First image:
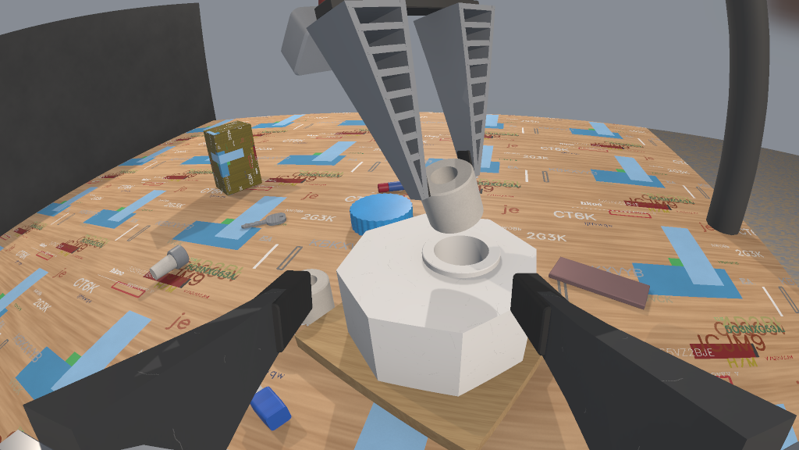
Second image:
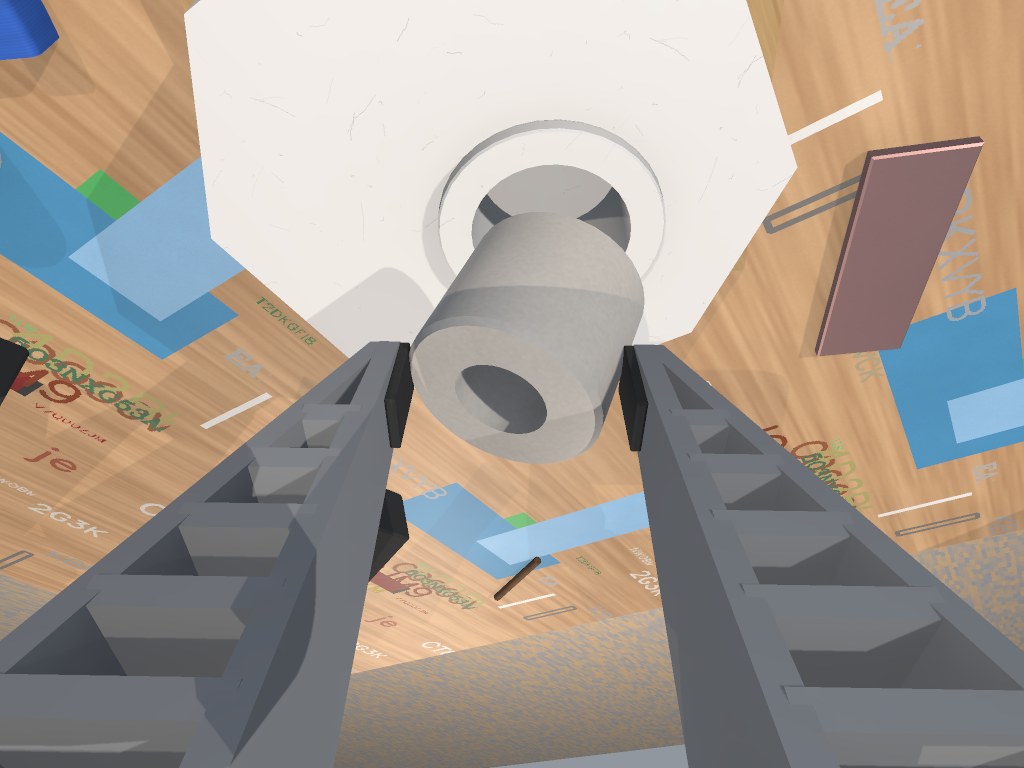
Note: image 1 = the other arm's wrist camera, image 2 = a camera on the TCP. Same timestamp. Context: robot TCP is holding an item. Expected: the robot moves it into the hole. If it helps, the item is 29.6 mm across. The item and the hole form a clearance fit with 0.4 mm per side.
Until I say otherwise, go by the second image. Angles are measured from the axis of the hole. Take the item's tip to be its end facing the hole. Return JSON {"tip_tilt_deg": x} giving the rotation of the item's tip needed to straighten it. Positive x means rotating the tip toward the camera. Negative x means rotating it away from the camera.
{"tip_tilt_deg": 2.7}
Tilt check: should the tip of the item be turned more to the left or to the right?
left
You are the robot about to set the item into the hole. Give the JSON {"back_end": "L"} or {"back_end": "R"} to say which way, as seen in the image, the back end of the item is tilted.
{"back_end": "L"}
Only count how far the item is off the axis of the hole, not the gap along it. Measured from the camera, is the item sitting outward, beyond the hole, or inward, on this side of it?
Inward
